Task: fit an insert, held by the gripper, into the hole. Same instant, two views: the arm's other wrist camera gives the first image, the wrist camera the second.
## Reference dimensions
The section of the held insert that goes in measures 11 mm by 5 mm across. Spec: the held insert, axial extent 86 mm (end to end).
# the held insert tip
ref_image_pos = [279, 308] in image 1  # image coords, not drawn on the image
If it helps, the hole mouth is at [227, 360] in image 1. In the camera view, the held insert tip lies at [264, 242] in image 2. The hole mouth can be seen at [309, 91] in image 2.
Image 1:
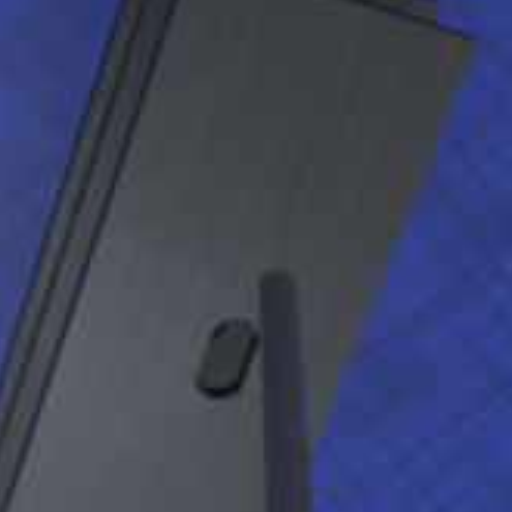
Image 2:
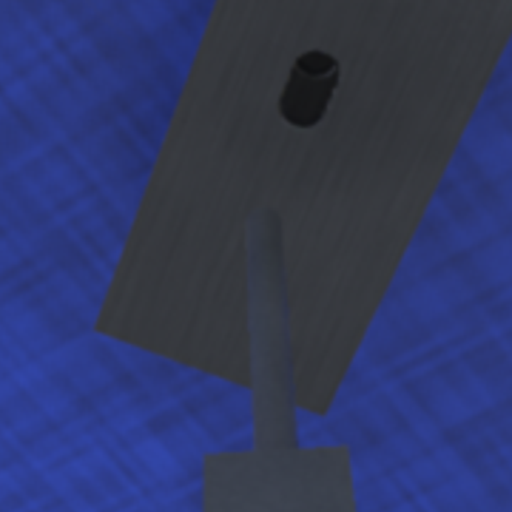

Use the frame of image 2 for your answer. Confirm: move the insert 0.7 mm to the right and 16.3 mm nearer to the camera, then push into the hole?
Not yet. Swing the insert's tail end 8 degrees to the left and 4 degrees further from the camera, pivoting on its leading end. Turn it 23 degrees clockwise, as seen from its tail end. Then make that move, and push it straight in.
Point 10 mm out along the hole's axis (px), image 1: [239, 394]
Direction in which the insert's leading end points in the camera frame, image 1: [-0.07, -0.50, 0.86]
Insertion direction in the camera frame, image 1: [-0.22, -0.46, 0.86]
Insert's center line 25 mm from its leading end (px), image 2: [269, 335]
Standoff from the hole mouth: 16.8 mm
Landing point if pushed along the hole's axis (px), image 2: [279, 185]
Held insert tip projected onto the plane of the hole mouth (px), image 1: [256, 255]
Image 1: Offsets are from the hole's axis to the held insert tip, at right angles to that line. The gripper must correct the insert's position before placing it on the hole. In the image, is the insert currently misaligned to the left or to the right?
To the right
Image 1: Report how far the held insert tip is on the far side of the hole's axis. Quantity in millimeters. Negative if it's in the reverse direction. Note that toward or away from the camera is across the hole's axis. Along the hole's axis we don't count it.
-13.7
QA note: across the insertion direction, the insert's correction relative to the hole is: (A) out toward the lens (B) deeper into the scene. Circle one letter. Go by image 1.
B
